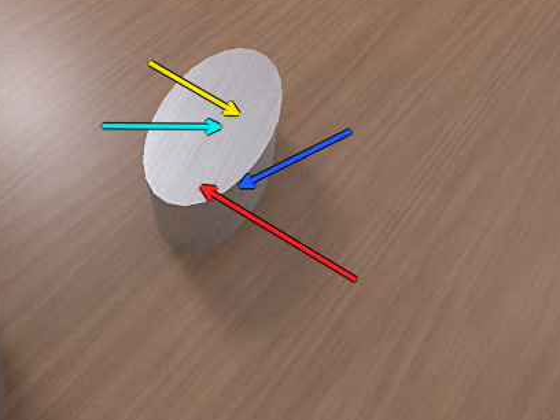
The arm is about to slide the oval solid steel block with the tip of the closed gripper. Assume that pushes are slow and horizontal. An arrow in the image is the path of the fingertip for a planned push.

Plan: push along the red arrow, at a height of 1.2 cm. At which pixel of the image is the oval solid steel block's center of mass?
(216, 147)

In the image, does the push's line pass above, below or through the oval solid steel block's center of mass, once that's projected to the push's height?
Below it

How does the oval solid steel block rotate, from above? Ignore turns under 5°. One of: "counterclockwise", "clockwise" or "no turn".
clockwise
